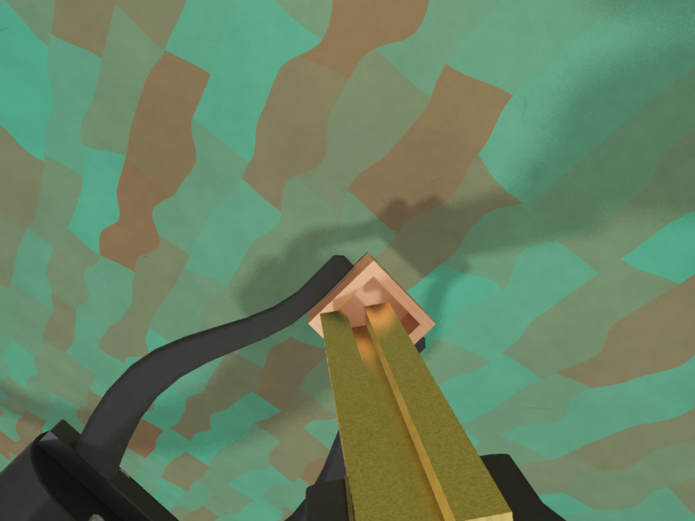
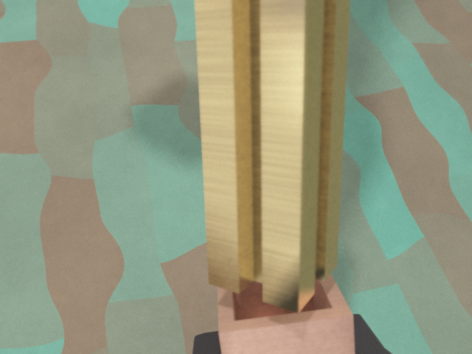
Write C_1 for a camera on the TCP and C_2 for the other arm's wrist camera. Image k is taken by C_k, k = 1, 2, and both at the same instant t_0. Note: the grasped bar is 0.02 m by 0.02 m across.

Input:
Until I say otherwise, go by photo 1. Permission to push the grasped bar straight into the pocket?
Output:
Not yet. Swing the grasped bar's rear end 3° left and 4° up in the image, pivoting on its leading end. Turn it 36° counterclockwise, as seen from its rear end. Move the grasped bar 4.3 mm right and 3.4 mm up in the image. Then guide it straight in.
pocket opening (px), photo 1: (372, 323)
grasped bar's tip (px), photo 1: (359, 340)
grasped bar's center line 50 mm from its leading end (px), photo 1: (385, 418)
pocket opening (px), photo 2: (276, 288)
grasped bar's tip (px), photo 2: (274, 274)
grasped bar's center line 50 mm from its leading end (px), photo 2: (275, 23)
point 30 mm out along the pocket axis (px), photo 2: (263, 161)
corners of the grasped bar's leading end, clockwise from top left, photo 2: (208, 283), (257, 245), (337, 265), (298, 313)
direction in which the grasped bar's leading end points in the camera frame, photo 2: [0.03, 0.95, 0.30]
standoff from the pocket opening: 6.7 mm
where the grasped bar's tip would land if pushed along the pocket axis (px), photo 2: (277, 301)
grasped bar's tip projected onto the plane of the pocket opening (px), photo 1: (357, 335)
